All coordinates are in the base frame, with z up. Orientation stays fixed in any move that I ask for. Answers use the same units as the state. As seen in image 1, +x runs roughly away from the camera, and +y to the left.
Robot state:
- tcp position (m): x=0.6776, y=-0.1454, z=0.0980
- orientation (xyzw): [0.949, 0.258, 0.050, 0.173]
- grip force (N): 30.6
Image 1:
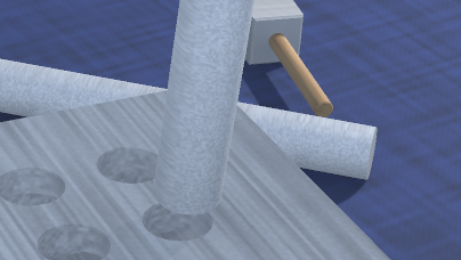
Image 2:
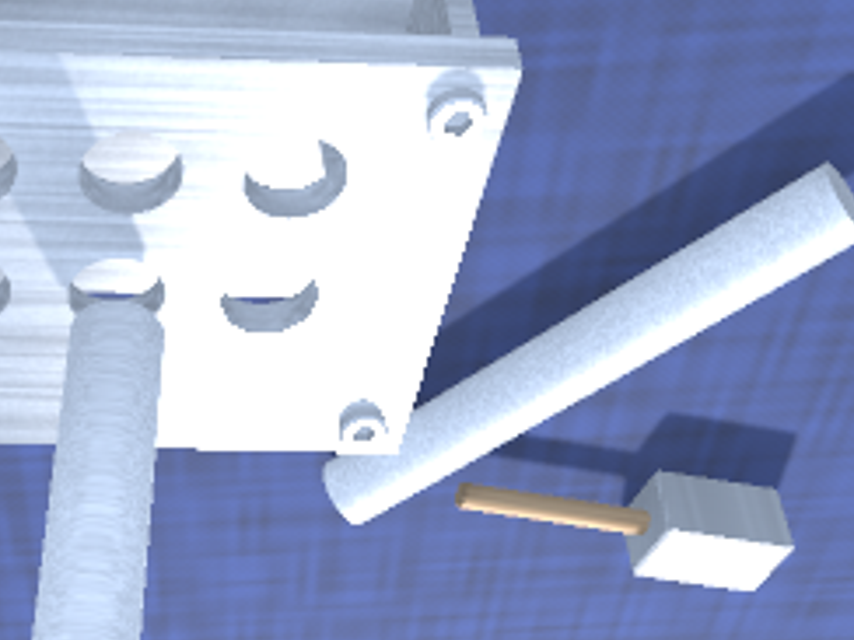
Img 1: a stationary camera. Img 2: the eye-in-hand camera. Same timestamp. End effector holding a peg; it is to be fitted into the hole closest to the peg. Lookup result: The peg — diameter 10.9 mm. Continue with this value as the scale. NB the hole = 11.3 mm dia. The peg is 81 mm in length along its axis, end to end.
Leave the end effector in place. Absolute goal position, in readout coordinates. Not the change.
x=0.6776, y=-0.1454, z=0.0980
